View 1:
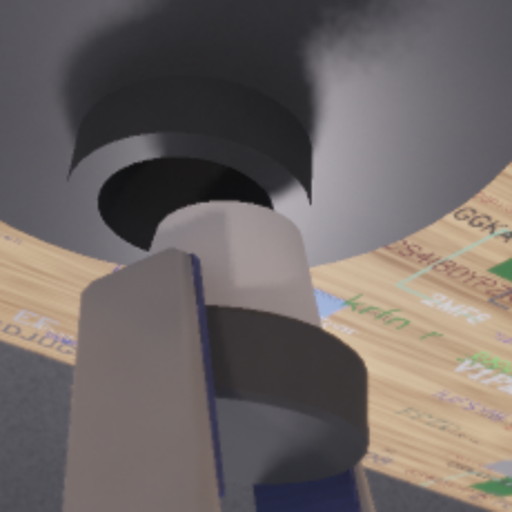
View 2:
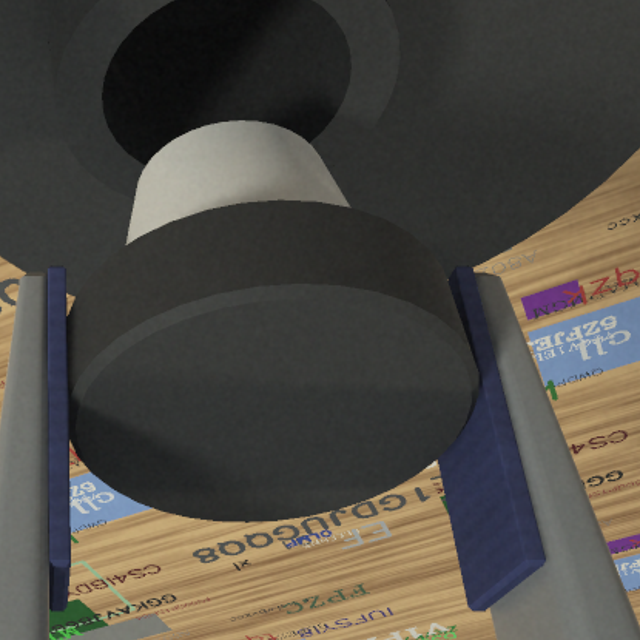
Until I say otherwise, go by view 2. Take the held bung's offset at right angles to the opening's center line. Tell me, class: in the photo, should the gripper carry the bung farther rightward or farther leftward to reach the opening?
It should carry it farther rightward.
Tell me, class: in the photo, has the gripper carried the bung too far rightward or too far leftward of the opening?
It has carried it too far leftward.
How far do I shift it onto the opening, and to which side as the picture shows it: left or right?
2.7 mm to the right
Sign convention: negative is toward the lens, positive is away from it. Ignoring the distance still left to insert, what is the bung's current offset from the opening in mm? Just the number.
9.5
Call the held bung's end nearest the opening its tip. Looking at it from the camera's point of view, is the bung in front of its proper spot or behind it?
behind
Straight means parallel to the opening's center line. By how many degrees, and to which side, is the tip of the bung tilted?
3° to the right
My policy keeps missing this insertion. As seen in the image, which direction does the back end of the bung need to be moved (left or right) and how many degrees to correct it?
Right, 3 degrees
